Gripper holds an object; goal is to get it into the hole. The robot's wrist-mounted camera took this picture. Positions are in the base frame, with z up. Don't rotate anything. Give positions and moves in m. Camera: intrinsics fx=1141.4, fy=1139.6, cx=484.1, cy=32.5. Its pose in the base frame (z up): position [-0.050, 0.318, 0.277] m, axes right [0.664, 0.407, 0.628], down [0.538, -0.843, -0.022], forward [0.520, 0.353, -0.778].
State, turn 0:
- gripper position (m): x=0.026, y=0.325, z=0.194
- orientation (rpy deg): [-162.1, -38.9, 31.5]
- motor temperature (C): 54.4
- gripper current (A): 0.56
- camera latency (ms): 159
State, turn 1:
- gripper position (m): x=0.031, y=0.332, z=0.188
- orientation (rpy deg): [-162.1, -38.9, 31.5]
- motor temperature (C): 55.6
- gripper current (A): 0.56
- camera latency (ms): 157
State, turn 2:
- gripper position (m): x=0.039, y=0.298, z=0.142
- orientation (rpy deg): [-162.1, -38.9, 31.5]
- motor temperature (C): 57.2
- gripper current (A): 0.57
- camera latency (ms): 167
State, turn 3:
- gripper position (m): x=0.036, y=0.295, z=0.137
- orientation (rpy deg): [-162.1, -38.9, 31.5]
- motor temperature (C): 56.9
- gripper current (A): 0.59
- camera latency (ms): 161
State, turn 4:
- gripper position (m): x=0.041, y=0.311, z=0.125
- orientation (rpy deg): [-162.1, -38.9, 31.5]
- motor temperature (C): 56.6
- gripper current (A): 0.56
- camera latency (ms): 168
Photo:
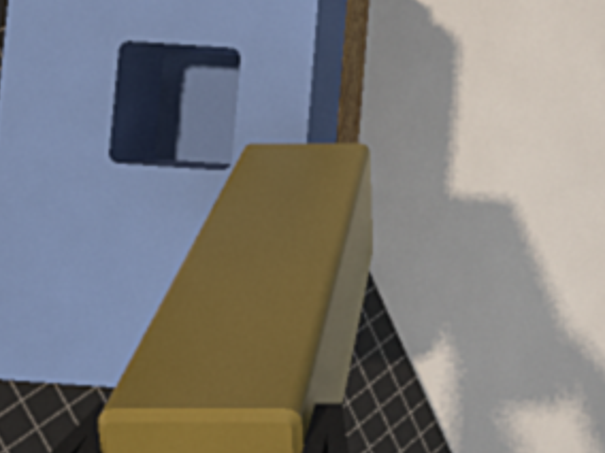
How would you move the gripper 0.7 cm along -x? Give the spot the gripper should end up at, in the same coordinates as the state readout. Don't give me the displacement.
x=0.034, y=0.311, z=0.125
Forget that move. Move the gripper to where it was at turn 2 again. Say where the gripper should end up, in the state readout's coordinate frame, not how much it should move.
x=0.039, y=0.298, z=0.142
